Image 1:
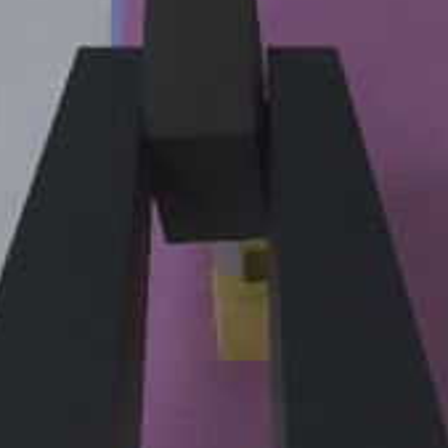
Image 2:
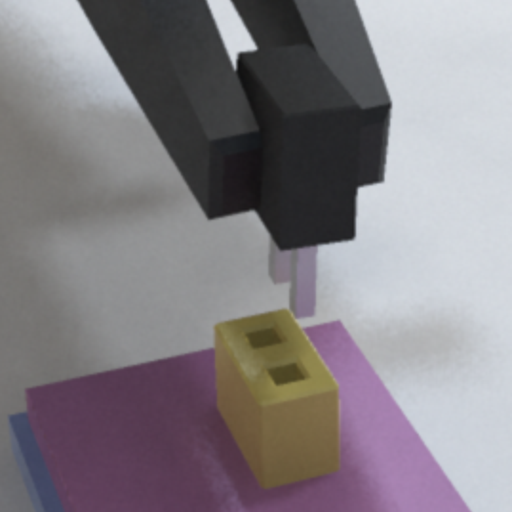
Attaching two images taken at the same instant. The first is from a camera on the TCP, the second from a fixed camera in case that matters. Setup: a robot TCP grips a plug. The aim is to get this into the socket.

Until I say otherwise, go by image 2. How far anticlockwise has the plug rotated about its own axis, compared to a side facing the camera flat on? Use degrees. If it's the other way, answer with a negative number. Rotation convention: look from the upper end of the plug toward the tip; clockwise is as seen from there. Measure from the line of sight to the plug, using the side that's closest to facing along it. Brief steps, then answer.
Across its tip, its midline runs from (281, 296) to (300, 293)
Square to the camera, that would run from (281, 294) to (301, 295)
So it's rolled about 19° anticlockwise
=> 19

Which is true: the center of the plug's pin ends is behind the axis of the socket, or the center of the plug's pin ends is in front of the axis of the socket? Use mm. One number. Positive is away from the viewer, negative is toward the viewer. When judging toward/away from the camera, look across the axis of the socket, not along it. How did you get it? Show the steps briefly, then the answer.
Image 2: tip at (291, 294), socket at (274, 353)
Image 1: tip at (228, 225), socket at (261, 229)
Let g be the gap along the axis, d the offset away from image 2's camera, and s the offset to the right in image 2
s ≈ 2.2 mm
In image 2 it looks 6.8 mm out along the axis: 0.82 g + 0.57 d = 6.8
In image 1 it looks 0.5 mm out along the axis: 0.5 g - 0.82 d + 0.27 s = 0.5
Solving: g = 5.8 mm, d = 3.6 mm
=> 3.6

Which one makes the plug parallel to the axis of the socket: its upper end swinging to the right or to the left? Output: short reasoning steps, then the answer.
Tip at (291, 294)
20 mm back along its center line: (295, 145)
If it were straight, that would be at (288, 147)
The difference has a component of 7.6 px to the right
At about 8.79 px/mm, that's 7.6 / 8.79 = 0.9 mm
Its upper end leans asin(0.9 / 20) = 3° that way, so its tip points to the left
=> Left

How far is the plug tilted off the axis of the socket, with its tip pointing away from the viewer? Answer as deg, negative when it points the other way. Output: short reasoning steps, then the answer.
If it were straight, the plug would be seen about 57° from end-on
It's seen about 58° from end-on
Its upper end leans 58 - 57 = 1° away from the viewer, so its tip points toward the viewer
=> -1

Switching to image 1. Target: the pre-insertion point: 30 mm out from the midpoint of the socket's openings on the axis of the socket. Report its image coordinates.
(254, 49)

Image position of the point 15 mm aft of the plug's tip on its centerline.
(213, 140)

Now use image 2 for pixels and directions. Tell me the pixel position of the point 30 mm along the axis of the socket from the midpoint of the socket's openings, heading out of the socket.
(268, 129)

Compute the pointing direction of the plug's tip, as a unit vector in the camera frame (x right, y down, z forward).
[-0.03, 0.87, 0.50]

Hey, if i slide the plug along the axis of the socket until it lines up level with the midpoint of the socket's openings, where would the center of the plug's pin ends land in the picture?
(292, 335)

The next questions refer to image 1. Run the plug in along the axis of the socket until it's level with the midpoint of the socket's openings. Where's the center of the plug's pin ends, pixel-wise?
(230, 253)

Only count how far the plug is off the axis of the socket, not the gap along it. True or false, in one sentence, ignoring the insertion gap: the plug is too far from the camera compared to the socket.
False, it is not too far from the camera.

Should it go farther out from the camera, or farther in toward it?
Farther out from the camera, 2.7 mm.
